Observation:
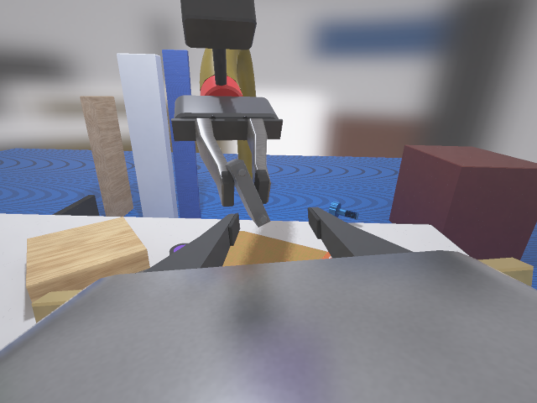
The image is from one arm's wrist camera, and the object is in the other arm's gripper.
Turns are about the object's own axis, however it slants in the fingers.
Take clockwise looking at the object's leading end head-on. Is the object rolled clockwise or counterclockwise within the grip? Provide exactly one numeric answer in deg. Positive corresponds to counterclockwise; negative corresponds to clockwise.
22.4
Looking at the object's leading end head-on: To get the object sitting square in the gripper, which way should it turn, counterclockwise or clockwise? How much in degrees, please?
Clockwise, 22.4°
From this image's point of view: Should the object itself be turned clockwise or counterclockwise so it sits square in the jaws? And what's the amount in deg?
Clockwise, 22.4°
